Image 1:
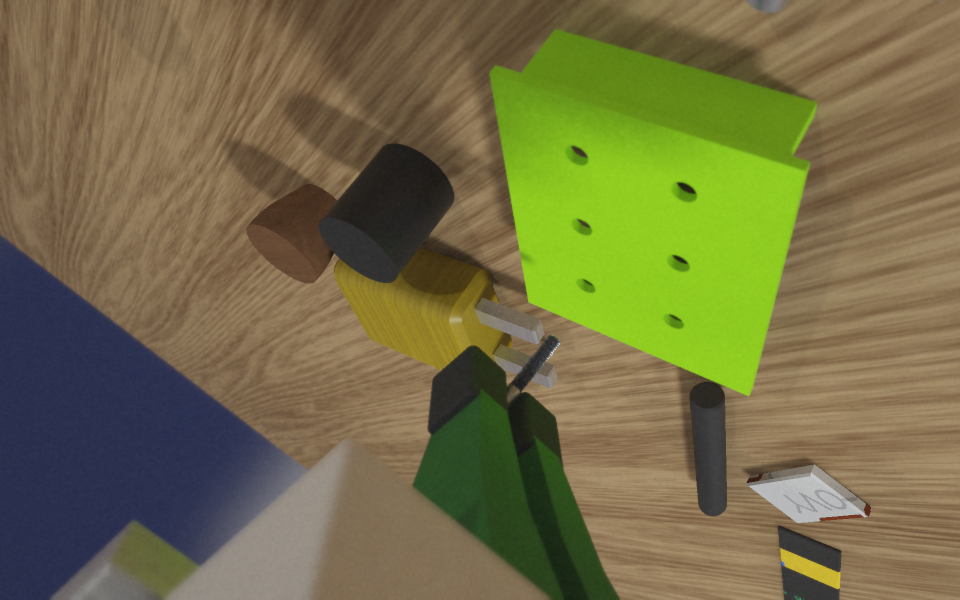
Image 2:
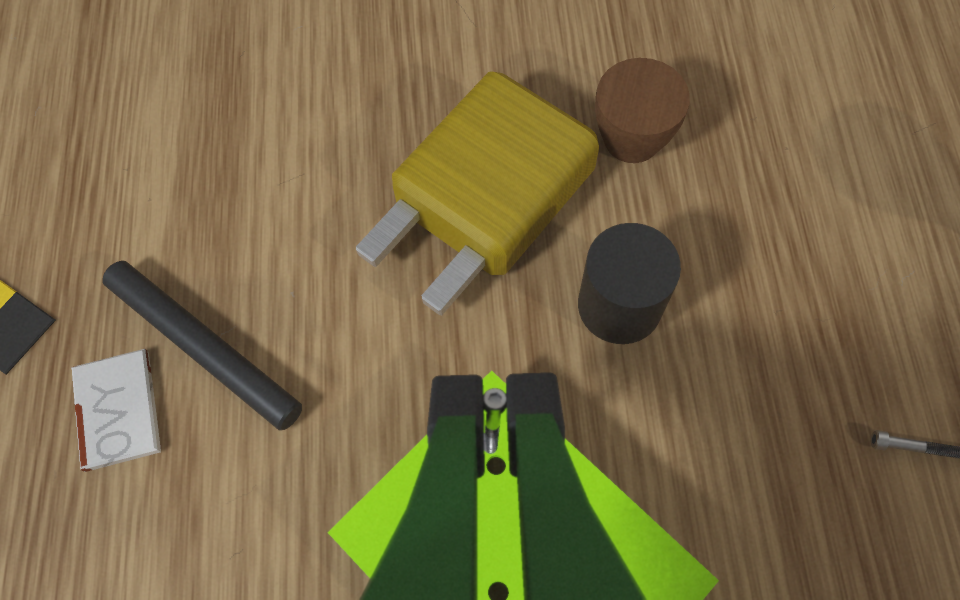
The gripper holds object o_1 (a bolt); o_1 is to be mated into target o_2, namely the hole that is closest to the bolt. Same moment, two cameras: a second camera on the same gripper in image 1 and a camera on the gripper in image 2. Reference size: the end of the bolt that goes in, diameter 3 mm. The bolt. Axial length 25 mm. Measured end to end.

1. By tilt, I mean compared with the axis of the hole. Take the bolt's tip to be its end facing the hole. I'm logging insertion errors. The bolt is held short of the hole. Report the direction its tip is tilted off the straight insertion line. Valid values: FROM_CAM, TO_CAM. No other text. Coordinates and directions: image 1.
TO_CAM

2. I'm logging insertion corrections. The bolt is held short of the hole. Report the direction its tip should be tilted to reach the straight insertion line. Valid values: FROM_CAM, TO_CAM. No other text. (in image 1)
FROM_CAM

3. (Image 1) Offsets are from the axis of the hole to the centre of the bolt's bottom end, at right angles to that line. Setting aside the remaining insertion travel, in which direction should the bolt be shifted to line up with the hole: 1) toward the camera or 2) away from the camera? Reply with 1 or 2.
1

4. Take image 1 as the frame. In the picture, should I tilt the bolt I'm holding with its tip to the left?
Yes
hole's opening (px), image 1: x=585, y=285
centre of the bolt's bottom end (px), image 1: x=555, y=338
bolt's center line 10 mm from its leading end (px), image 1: x=524, y=376
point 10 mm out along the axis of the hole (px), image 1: x=562, y=322
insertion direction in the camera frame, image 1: [0.52, -0.75, 0.42]
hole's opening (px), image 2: x=496, y=465
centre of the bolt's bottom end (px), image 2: x=490, y=447
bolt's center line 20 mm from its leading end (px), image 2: x=494, y=409
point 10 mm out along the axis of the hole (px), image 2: x=495, y=455
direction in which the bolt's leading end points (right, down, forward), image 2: [-0.02, 0.52, 0.86]
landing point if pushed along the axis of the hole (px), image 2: x=491, y=460
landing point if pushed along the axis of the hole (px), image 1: x=586, y=290

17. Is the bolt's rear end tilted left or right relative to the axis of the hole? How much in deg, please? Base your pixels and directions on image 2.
right, 3°
